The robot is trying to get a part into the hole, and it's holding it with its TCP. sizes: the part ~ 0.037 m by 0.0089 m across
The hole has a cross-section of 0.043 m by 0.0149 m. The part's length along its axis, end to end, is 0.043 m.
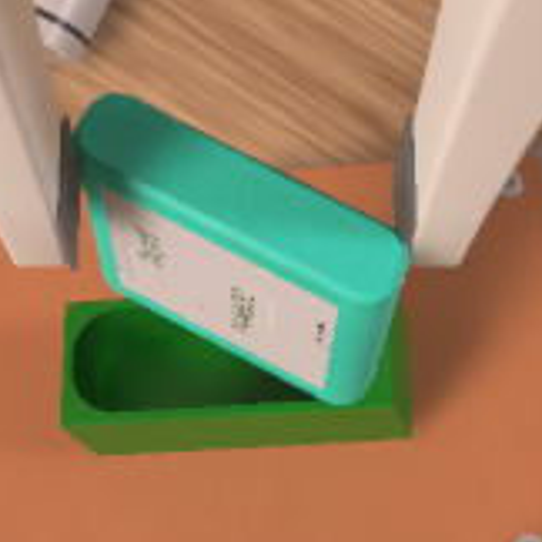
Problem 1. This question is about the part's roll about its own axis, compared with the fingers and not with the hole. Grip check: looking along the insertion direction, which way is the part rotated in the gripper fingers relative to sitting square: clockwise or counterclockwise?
Clockwise
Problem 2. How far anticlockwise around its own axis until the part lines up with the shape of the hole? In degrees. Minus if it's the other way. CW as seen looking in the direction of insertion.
+28.5
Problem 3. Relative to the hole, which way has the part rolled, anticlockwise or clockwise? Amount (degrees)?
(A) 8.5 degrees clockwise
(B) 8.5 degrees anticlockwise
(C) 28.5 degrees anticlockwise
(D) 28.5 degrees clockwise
D
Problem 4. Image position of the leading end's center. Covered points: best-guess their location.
(238, 317)
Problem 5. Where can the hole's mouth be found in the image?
(222, 352)
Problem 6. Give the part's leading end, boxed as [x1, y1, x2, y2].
[110, 238, 368, 399]
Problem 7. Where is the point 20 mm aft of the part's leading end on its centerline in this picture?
(238, 265)
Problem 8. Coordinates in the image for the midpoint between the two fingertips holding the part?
(237, 221)
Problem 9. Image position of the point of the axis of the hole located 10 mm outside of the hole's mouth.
(204, 330)
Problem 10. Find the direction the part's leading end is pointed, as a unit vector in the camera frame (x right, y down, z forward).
[0.00, 0.34, 0.94]
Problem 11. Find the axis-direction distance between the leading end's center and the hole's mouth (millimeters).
15.0 mm
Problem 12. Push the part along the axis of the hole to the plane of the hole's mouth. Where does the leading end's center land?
(264, 352)
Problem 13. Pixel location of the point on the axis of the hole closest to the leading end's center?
(194, 318)
